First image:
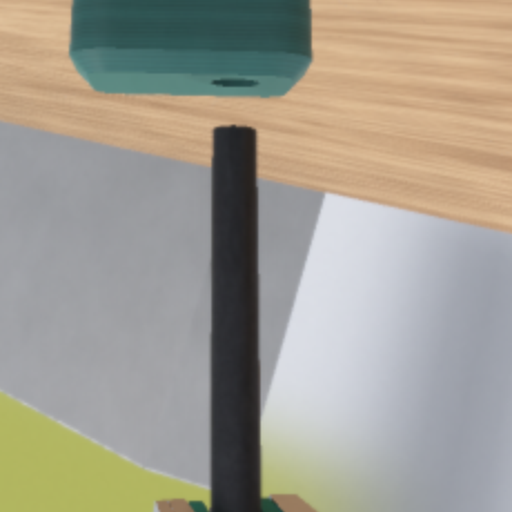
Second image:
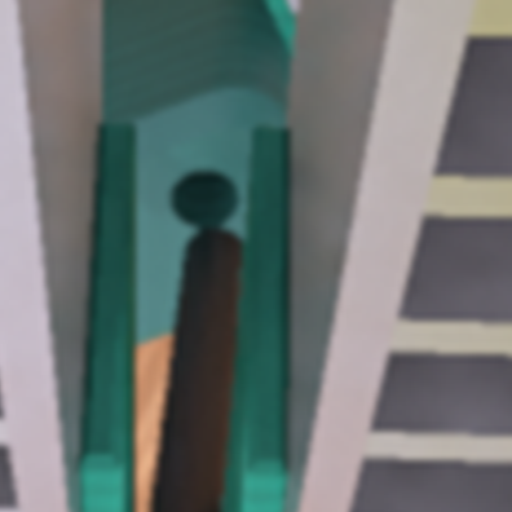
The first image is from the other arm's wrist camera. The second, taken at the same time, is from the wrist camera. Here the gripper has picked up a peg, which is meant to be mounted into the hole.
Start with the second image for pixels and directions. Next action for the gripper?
Tilt the peg's rear end 2.6° to the right and 5.7° away from the viewer, pivoting on its tip. Shift the peg 0.9 mm to the left and 2.0 mm toward the viewer. Then slide it straight in.
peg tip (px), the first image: x=234, y=130
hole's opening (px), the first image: x=235, y=83
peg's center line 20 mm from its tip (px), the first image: x=235, y=331
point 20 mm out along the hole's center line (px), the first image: x=235, y=281
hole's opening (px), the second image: x=204, y=199
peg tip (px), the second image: x=215, y=255
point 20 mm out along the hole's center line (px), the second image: x=201, y=350
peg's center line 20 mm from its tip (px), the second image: x=200, y=390
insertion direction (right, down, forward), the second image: [0.06, -0.62, 0.78]
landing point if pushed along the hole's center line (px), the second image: x=216, y=222
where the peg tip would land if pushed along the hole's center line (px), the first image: x=234, y=86
